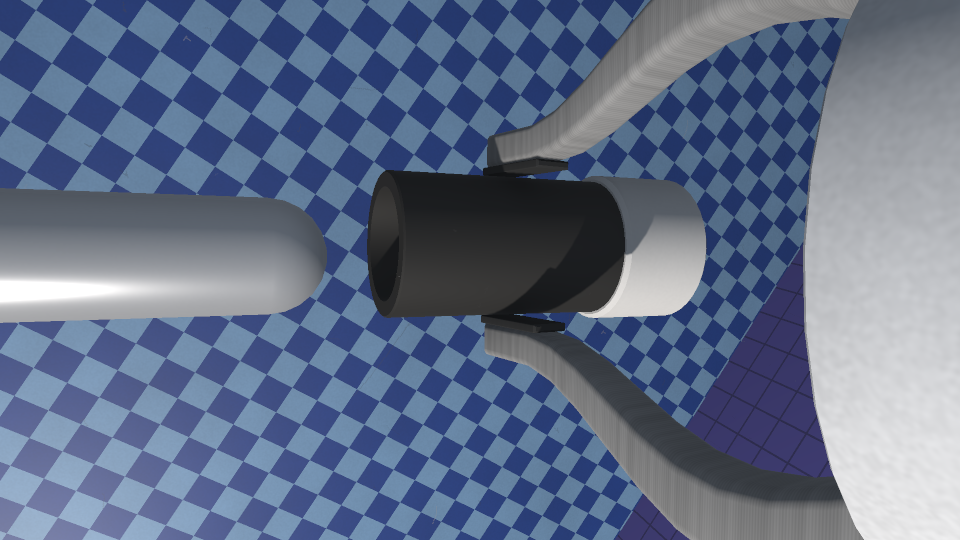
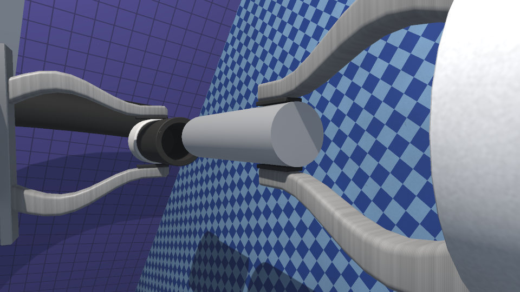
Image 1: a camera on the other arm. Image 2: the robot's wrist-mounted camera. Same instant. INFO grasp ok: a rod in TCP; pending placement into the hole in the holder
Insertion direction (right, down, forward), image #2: [-0.53, -0.02, 0.85]
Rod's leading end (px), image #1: [325, 256]
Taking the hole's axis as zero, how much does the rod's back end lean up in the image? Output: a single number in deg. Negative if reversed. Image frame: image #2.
0.2
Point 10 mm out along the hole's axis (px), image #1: [337, 243]
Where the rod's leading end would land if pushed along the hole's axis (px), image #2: [188, 137]
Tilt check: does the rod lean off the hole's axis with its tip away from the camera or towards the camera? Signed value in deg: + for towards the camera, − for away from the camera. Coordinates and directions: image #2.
-0.8
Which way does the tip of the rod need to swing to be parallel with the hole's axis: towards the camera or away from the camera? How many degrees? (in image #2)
Towards, 0.8°
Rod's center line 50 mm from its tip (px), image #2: [230, 136]
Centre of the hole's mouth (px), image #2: [180, 141]
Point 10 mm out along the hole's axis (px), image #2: [185, 141]
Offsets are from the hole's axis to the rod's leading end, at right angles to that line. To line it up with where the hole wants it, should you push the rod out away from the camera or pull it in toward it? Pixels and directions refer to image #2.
Pull in
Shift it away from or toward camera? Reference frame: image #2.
Toward
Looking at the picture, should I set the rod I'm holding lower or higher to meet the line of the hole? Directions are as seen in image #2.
lower
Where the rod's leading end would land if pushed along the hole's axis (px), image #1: [377, 256]
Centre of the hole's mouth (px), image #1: [383, 244]
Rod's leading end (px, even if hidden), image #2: [195, 137]
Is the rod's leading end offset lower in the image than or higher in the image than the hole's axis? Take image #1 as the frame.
Lower
